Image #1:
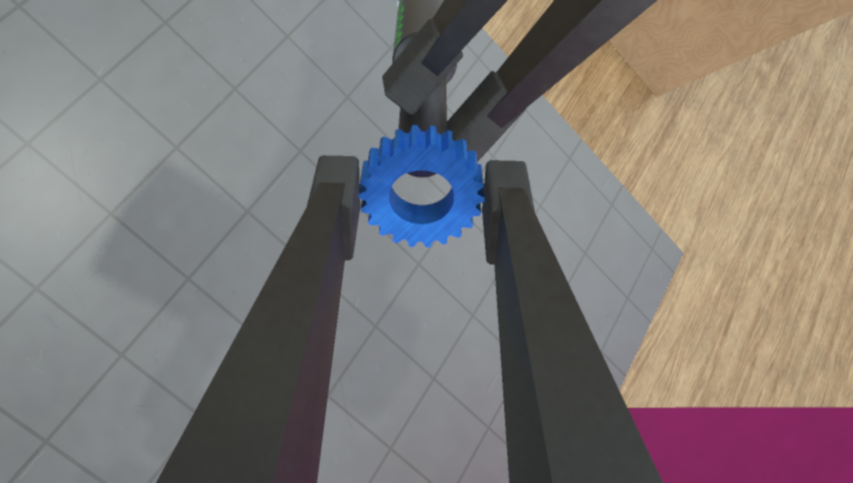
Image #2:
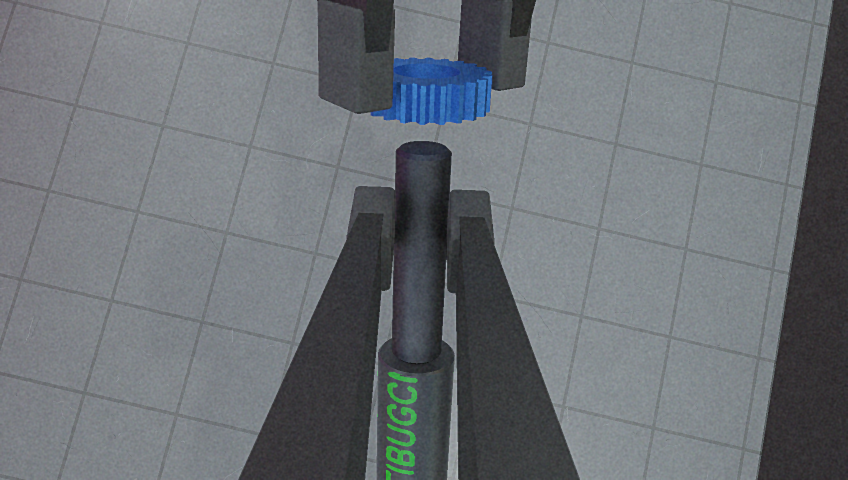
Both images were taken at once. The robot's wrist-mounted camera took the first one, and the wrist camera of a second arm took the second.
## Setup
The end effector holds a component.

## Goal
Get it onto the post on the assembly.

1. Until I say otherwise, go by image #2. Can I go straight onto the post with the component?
Yes. It's lined up and straight, so push it straight on.
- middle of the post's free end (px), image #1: (421, 158)
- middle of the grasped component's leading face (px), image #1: (421, 178)
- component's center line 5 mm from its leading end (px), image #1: (421, 190)
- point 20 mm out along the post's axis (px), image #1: (420, 202)
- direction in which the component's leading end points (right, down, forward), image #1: [0.00, -0.61, 0.79]
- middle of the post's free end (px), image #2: (423, 147)
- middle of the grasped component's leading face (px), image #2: (425, 106)
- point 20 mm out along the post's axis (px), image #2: (427, 63)
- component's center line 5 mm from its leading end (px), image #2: (426, 85)
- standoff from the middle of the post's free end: 10 mm
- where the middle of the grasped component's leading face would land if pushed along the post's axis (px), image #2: (423, 148)
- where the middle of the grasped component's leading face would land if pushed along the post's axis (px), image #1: (422, 157)
